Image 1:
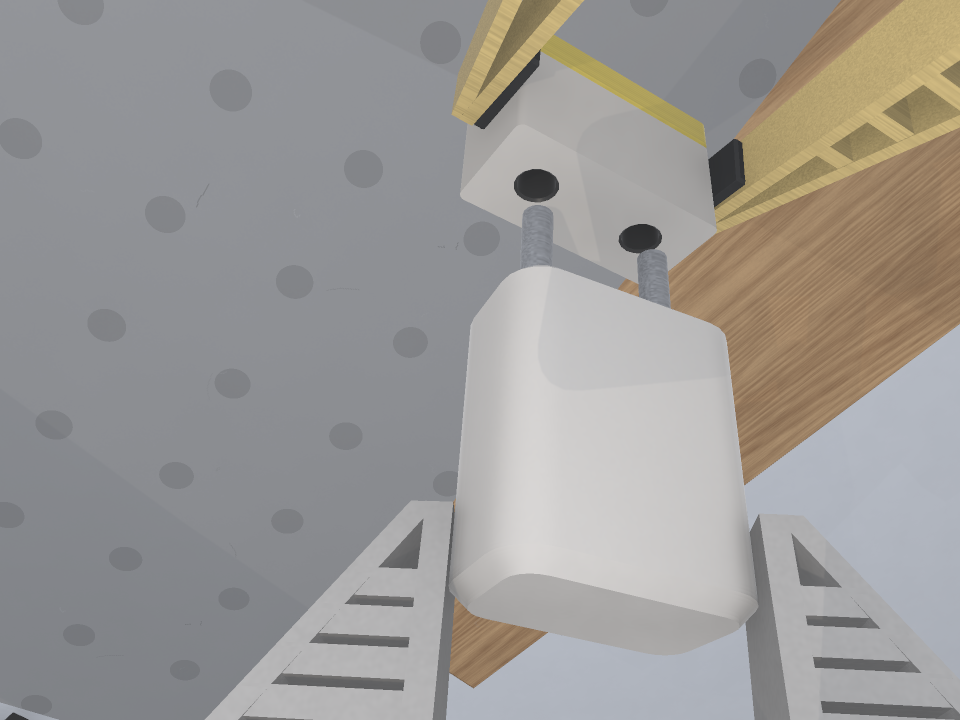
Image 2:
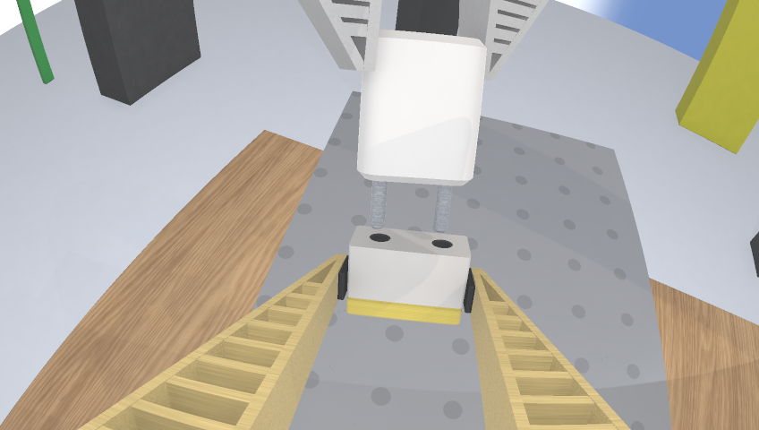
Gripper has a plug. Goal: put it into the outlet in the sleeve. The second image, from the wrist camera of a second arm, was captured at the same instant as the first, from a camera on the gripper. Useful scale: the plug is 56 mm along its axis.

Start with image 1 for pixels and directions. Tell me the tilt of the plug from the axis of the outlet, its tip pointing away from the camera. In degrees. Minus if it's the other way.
0
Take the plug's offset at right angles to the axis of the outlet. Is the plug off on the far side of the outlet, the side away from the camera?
Yes
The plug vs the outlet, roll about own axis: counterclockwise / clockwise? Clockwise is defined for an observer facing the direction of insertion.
counterclockwise
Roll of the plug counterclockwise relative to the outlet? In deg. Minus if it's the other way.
7
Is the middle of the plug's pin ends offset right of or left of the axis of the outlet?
right
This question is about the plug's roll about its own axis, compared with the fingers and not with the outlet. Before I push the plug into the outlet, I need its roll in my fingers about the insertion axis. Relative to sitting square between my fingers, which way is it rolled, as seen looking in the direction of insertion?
Clockwise
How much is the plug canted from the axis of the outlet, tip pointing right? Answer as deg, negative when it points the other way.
0
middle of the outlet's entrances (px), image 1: (589, 213)
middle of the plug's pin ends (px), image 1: (596, 235)
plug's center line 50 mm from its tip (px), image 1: (602, 562)
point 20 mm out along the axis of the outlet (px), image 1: (591, 321)
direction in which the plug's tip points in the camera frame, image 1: [0.06, -0.82, 0.57]
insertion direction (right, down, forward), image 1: [0.06, -0.82, 0.57]
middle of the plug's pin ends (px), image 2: (408, 228)
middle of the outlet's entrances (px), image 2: (411, 240)
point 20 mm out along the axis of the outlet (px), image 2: (417, 176)
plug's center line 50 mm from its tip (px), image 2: (423, 57)
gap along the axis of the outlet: 3.9 mm
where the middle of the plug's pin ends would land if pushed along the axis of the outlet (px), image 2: (407, 240)
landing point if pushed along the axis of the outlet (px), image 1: (595, 216)
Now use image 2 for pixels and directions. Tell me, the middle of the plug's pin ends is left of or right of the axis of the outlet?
left
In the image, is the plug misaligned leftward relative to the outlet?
Yes
